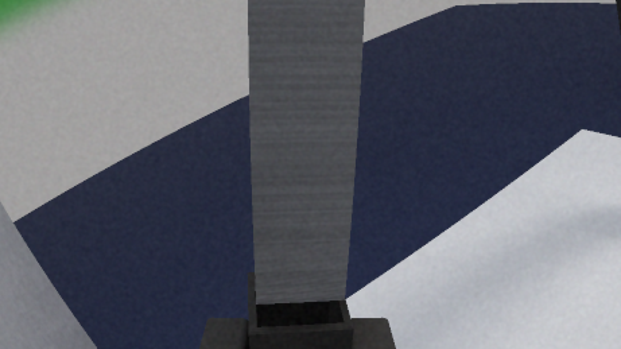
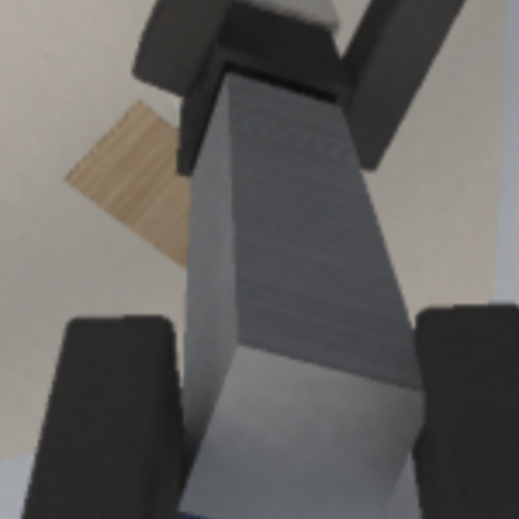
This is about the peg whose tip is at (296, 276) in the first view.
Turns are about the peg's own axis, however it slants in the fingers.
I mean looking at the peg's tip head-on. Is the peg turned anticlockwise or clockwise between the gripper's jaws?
Anticlockwise
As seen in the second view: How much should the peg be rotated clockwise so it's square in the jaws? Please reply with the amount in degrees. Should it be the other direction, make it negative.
-20.3
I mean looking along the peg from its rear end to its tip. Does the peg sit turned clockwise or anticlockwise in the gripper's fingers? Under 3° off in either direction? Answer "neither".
Clockwise
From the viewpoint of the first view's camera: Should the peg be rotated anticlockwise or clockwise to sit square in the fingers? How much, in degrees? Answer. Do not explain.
20.3° anticlockwise
